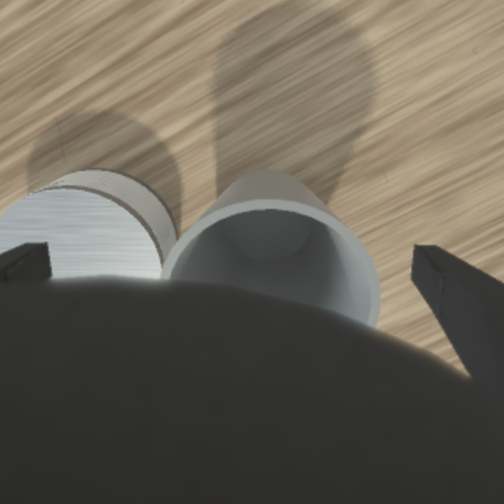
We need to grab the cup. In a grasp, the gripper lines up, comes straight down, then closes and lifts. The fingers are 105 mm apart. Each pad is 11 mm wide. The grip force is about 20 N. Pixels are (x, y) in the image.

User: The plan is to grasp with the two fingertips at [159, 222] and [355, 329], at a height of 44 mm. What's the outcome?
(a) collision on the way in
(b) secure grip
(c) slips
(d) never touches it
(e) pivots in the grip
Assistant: b
